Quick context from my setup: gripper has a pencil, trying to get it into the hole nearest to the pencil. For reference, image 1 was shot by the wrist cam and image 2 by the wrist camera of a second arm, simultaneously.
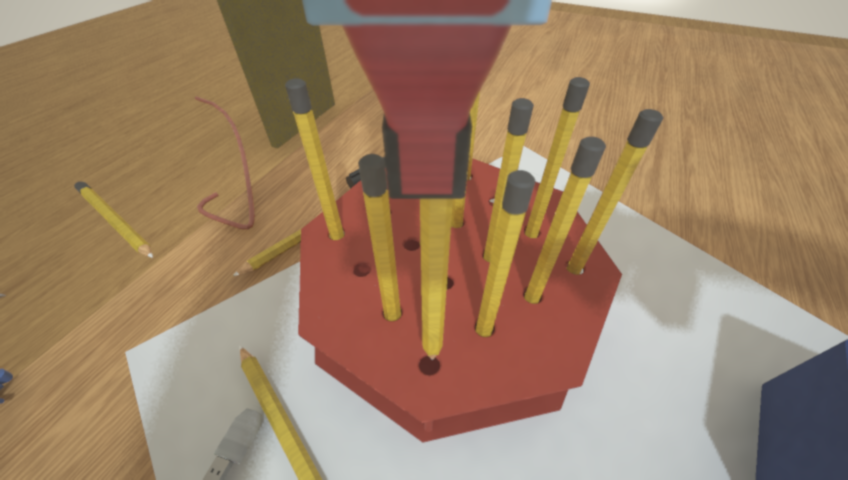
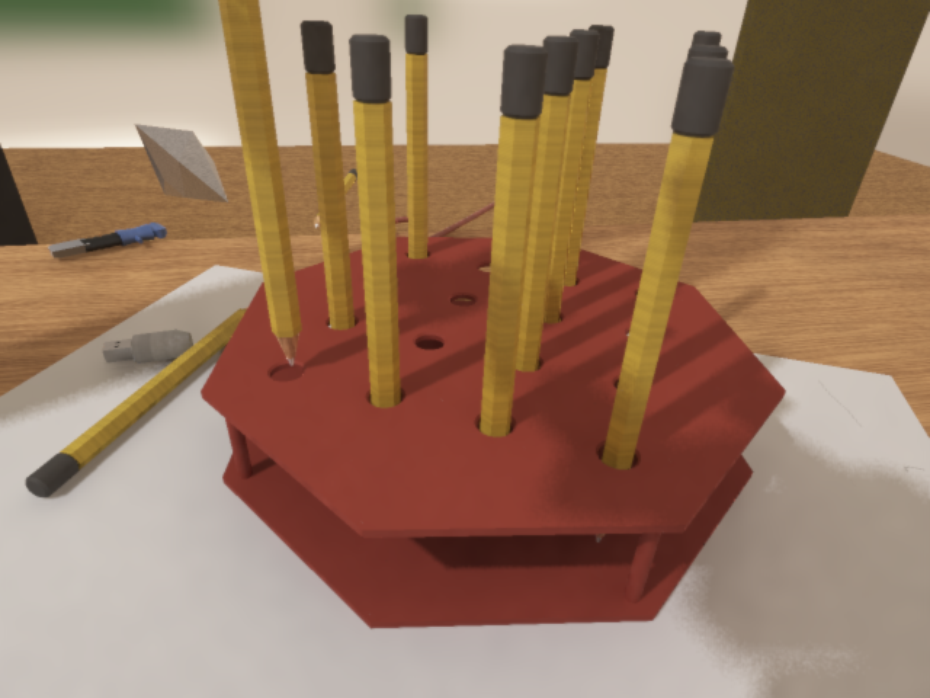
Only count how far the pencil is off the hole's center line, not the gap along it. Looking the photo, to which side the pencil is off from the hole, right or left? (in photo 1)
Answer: Right
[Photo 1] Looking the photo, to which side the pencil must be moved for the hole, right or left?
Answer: Left
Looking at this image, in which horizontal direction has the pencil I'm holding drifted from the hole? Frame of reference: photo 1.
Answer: To the right.
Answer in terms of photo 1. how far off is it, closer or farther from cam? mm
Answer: farther, 2 mm
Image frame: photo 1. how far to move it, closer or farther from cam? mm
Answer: closer, 2 mm
